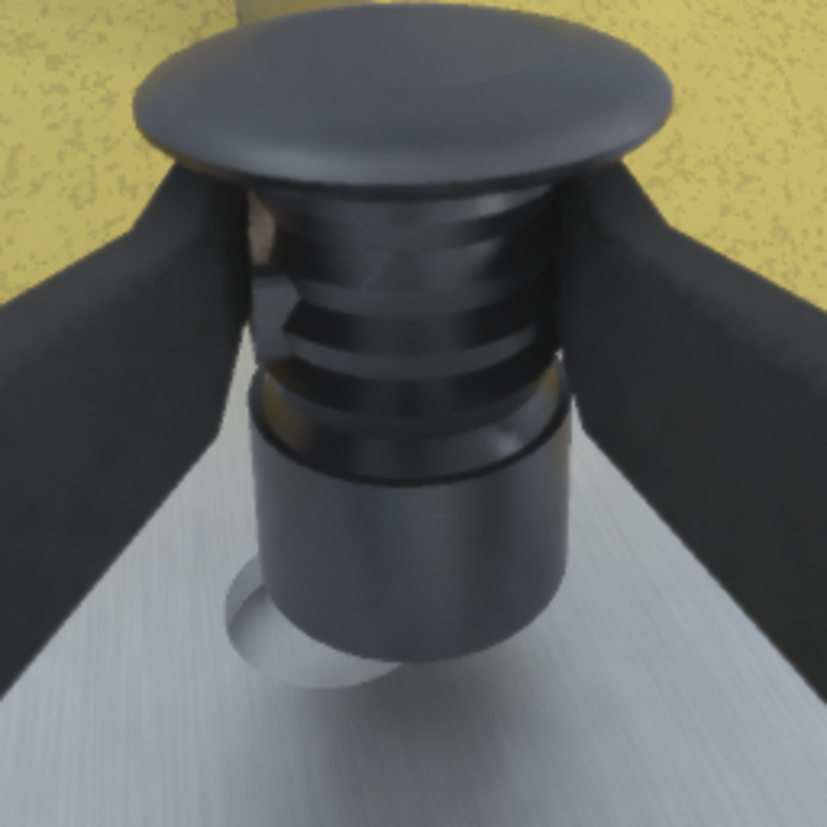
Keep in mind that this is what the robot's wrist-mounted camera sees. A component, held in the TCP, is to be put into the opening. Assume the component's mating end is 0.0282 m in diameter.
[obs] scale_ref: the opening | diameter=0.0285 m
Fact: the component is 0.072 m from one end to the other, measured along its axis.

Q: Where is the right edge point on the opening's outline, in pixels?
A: (437, 595)
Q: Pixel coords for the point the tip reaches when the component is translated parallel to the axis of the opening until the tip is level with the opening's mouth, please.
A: (414, 632)
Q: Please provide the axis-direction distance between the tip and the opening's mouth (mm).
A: 7 mm
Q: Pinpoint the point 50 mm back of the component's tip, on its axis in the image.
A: (406, 228)
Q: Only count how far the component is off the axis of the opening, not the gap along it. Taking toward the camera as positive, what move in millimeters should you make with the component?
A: -6 mm
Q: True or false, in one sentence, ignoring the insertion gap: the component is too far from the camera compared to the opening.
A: False, it is not too far from the camera.
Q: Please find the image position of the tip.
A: (414, 586)
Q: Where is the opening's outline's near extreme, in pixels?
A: (329, 688)
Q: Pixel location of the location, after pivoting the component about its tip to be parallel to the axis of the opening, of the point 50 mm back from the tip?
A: (411, 231)
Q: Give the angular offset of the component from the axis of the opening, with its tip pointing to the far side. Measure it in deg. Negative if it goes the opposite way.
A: -1
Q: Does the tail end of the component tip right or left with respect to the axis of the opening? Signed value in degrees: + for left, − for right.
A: 1
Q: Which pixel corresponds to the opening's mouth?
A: (331, 600)
